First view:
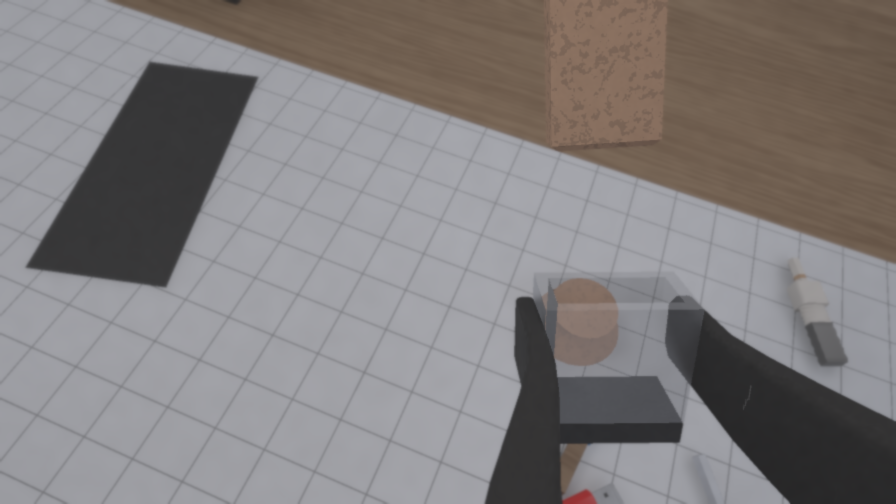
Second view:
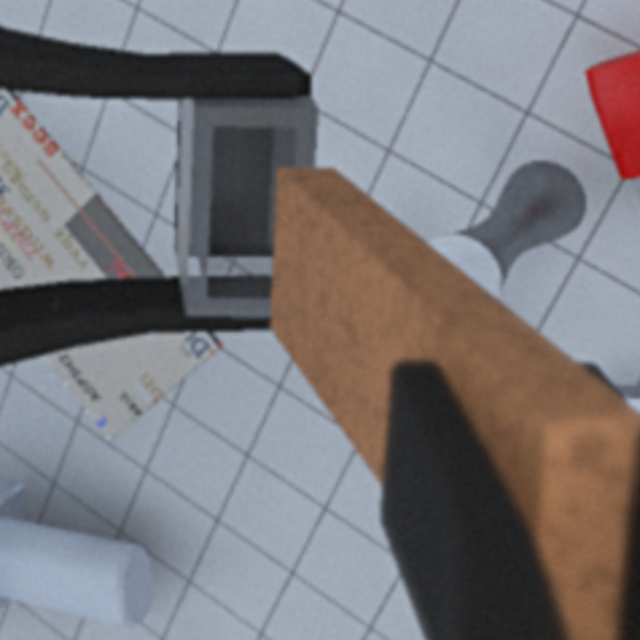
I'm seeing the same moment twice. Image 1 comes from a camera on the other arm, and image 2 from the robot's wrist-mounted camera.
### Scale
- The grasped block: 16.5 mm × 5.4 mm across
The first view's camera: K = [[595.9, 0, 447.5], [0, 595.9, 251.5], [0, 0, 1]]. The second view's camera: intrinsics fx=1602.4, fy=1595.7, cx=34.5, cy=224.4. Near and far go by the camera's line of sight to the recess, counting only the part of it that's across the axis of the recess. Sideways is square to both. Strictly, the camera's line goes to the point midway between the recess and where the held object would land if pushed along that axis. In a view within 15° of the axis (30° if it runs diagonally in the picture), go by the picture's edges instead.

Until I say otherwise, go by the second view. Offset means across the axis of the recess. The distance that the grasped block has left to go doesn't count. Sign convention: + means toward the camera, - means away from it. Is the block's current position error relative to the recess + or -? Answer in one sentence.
The error is +.
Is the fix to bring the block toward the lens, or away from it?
Away from the lens, 2.6 mm.
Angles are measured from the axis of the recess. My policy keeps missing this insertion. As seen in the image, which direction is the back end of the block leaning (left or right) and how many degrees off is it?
Right, 6 degrees
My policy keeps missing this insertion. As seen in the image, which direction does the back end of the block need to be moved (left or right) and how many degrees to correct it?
Left, 6 degrees
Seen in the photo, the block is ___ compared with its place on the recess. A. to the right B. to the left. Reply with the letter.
A
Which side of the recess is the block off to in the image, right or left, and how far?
Right, 3.4 mm
